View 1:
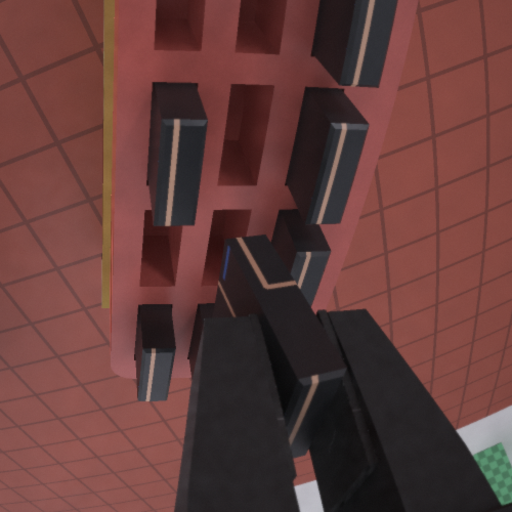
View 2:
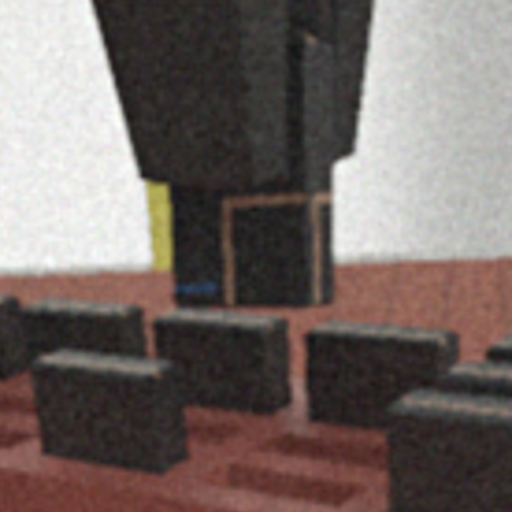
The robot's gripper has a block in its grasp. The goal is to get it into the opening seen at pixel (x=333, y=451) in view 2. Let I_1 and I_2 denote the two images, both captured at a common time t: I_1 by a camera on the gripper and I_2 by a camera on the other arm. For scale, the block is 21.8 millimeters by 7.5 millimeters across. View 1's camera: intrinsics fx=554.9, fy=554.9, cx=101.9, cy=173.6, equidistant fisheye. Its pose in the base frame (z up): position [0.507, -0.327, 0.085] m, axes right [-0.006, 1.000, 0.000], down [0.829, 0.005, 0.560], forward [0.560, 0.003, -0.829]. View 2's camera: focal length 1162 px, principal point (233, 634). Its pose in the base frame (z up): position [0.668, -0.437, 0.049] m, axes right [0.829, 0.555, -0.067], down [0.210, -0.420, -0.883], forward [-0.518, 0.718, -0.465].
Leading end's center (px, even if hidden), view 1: (235, 282)
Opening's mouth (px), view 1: (225, 249)
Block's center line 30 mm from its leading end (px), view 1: (299, 412)
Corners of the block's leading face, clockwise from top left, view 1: (227, 239), (259, 235), (242, 318), (213, 323)
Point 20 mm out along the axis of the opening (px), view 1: (241, 317)
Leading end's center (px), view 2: (253, 307)
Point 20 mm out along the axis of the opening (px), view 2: (329, 309)
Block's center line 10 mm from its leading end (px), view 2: (250, 230)
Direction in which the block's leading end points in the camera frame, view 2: [0.04, 0.95, 0.32]
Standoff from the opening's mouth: 20.3 mm
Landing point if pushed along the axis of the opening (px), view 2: (261, 448)
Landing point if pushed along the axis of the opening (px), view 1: (217, 213)
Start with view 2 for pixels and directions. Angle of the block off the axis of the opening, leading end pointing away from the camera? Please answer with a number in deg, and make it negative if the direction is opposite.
-9
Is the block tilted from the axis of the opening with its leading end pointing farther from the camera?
No
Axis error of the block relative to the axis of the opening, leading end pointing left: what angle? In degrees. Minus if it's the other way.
1
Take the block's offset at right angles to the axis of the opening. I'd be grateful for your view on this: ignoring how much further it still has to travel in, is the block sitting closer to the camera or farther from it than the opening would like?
farther
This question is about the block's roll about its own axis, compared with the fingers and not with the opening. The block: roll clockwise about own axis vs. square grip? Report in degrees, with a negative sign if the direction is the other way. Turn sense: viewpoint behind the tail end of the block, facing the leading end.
0
